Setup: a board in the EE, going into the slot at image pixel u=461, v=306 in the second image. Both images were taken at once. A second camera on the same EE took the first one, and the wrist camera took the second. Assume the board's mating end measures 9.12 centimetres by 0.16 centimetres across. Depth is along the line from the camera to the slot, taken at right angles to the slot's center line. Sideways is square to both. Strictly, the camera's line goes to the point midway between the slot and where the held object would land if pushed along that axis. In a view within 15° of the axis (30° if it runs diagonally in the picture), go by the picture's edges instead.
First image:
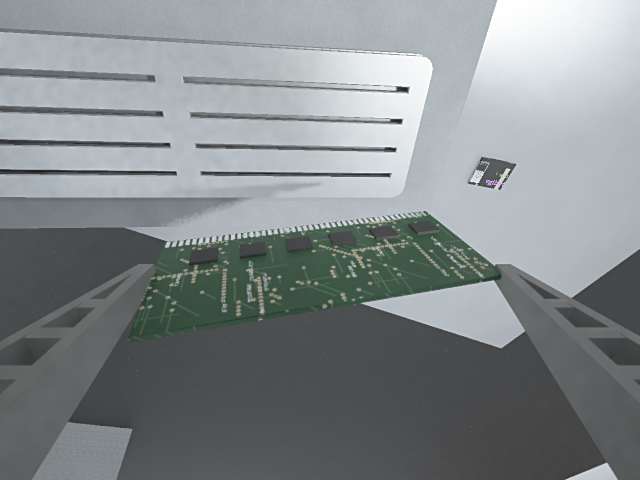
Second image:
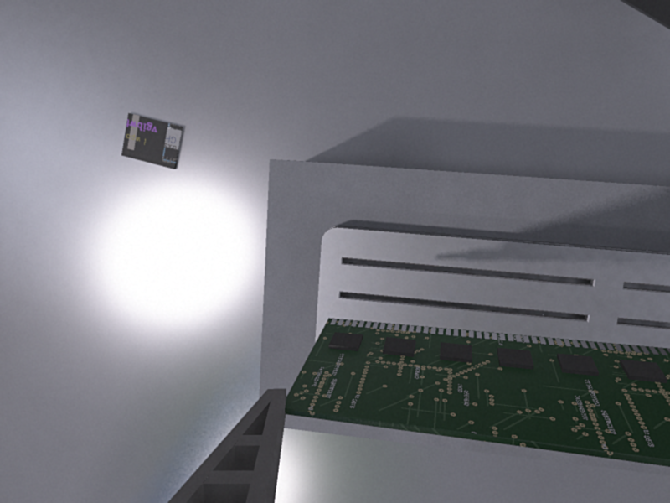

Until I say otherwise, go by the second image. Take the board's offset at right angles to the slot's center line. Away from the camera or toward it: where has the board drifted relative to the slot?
Toward it
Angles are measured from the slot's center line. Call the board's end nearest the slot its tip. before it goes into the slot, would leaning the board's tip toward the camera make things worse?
yes
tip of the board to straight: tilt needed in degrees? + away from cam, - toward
+5°
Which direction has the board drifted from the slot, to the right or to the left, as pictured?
It has drifted to the right.
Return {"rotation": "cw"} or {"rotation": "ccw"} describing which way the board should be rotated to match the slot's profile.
{"rotation": "cw"}
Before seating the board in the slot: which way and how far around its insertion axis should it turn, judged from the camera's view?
clockwise 3°
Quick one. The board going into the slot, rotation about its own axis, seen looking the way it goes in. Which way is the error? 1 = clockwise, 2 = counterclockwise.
2
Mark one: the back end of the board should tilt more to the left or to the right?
right
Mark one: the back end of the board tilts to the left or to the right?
left
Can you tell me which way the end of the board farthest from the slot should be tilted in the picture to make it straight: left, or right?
Right
